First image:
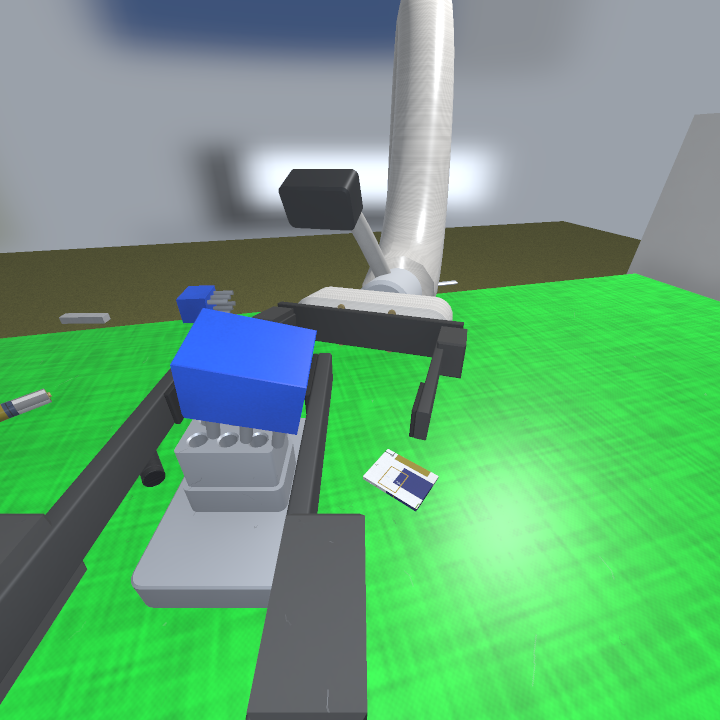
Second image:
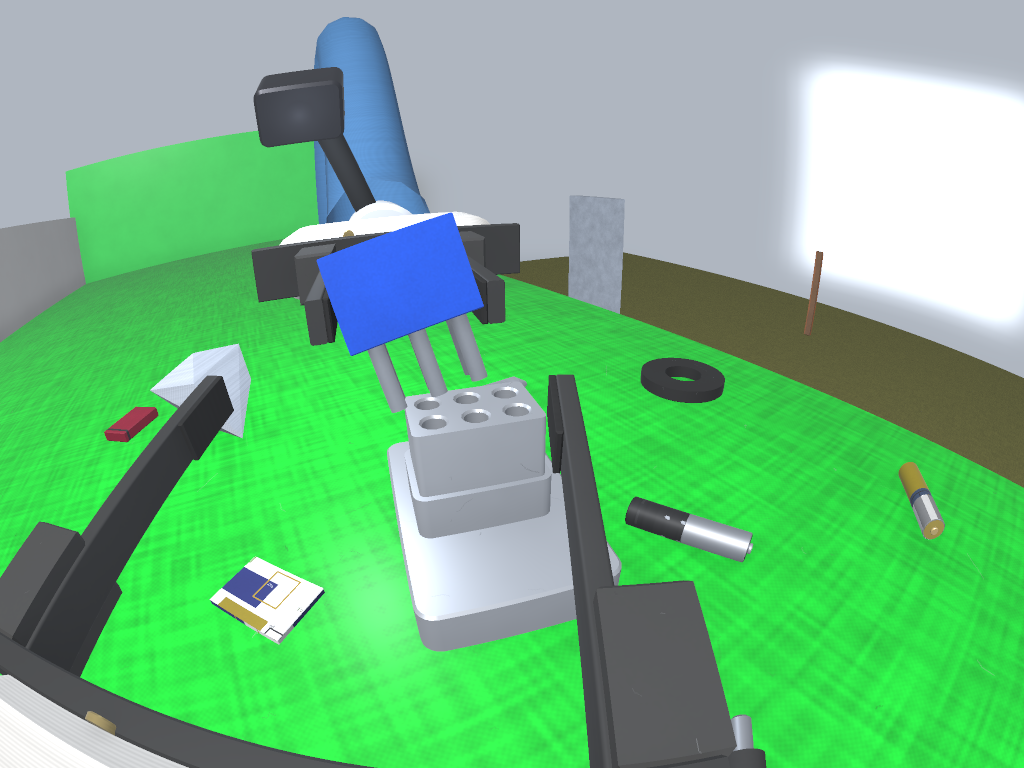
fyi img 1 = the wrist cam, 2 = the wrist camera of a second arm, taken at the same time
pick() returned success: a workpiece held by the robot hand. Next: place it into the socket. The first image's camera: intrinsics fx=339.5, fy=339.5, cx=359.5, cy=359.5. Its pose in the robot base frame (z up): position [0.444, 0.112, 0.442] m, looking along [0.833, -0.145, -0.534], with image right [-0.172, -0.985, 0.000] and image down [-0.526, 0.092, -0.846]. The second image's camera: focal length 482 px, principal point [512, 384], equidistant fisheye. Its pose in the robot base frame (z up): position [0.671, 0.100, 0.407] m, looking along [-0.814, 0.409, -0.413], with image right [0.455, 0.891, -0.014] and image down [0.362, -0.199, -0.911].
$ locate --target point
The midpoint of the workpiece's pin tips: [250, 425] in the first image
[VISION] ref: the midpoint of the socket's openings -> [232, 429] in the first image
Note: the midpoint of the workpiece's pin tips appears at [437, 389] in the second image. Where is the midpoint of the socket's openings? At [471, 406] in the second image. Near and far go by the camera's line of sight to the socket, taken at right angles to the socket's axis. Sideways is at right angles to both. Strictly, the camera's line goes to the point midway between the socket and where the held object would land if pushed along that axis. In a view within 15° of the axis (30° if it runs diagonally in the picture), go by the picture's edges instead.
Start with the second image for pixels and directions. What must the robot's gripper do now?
Tilt the workpiece's upper end 16 degrees right and 12 degrees closer to the camera, pivoting on its bottom. Shift the workpiece 9 mm right and 2 mm closer to the camera. Then guide it straight in.
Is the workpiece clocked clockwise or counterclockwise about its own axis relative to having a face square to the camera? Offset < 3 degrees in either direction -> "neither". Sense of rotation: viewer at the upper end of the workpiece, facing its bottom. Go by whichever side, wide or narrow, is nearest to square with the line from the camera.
neither
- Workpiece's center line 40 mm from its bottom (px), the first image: [251, 357]
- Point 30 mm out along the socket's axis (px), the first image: [216, 368]
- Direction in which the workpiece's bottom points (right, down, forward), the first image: [-0.24, 0.67, 0.70]
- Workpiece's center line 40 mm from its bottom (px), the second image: [390, 258]
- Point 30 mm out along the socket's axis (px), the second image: [466, 306]
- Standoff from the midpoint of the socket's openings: 5 mm
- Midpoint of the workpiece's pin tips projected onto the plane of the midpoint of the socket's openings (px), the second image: [438, 405]
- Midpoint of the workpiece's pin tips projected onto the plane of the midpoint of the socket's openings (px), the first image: [252, 434]
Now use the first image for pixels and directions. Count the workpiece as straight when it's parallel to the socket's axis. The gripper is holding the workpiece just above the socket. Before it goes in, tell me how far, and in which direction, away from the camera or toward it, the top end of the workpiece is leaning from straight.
19 degrees, toward the camera
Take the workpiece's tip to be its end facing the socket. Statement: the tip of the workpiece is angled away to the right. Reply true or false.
false
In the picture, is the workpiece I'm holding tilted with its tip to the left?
Yes
